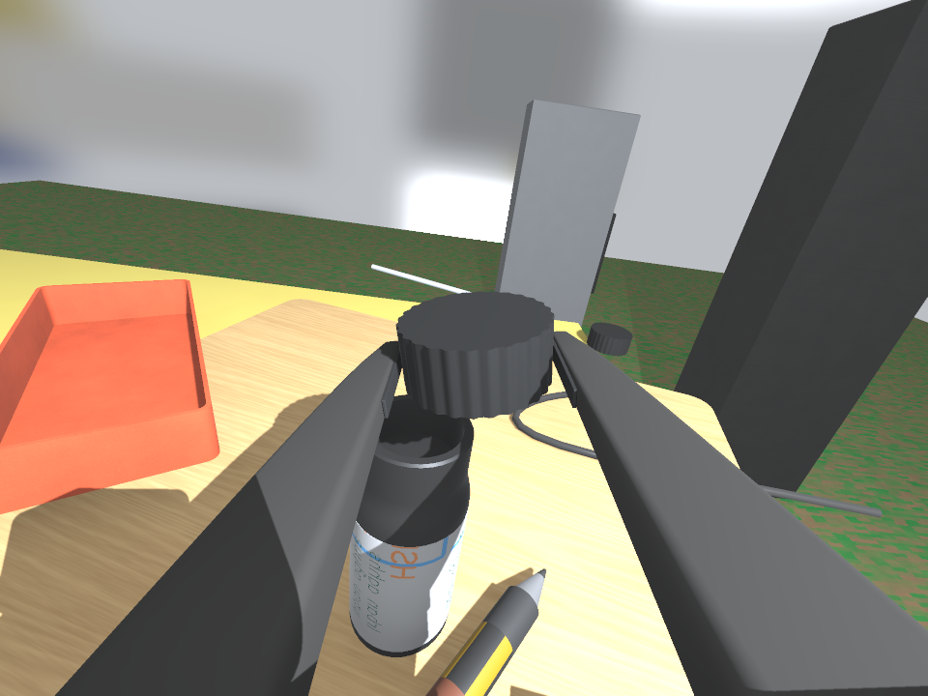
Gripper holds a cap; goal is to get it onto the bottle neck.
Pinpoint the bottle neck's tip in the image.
[417, 425]

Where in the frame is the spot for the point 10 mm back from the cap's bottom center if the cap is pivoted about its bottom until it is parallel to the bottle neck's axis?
[482, 347]

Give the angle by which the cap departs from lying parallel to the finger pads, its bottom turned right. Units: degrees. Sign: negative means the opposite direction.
0

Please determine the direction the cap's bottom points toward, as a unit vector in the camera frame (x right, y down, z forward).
[0.07, 0.90, 0.44]

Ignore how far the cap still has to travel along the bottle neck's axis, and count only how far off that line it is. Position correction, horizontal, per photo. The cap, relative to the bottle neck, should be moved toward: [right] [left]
Left

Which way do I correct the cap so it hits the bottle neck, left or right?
left

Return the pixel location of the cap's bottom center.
[477, 375]

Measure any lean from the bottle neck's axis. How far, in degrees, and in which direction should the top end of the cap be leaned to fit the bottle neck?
11° to the right

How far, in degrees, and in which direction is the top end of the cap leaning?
11° to the left

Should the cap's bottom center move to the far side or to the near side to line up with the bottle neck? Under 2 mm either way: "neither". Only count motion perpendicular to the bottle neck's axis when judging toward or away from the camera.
neither

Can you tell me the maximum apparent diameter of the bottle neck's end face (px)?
111 px

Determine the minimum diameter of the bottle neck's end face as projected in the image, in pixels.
69 px

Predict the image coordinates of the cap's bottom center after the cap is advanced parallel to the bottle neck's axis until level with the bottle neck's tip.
[468, 431]

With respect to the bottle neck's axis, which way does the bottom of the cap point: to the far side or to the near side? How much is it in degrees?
0 deg

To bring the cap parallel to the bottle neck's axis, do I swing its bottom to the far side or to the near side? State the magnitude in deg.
0 deg
